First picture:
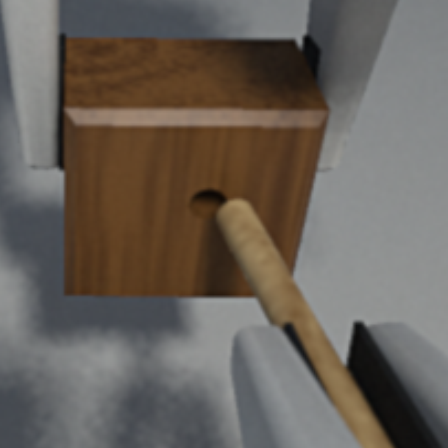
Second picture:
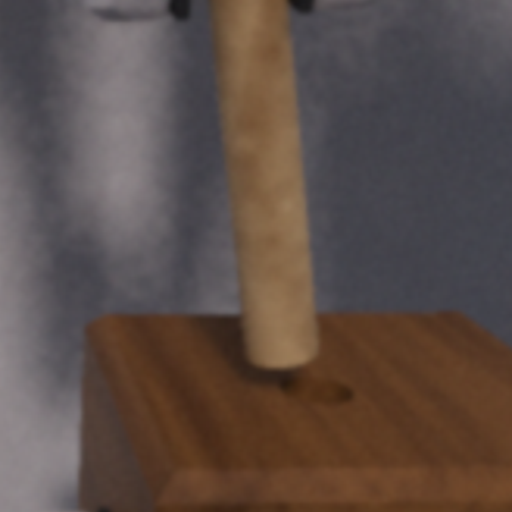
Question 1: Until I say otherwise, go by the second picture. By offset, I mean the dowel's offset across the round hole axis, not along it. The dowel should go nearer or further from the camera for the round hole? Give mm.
Further, 1.8 mm.
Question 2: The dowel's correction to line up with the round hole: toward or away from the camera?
Away
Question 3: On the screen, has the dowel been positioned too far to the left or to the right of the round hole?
It has been positioned too far to the left.
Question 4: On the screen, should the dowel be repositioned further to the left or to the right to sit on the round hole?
It should be repositioned further to the right.
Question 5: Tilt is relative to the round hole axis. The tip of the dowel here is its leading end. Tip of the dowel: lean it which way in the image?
Left
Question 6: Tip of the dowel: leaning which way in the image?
Right
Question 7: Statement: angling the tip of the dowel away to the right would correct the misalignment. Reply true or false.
false
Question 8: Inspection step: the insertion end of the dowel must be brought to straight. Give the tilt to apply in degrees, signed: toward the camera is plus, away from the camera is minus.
4°
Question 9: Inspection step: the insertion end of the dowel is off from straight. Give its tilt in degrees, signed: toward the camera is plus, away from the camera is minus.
-4°
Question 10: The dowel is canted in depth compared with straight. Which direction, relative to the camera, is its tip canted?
Away from the camera
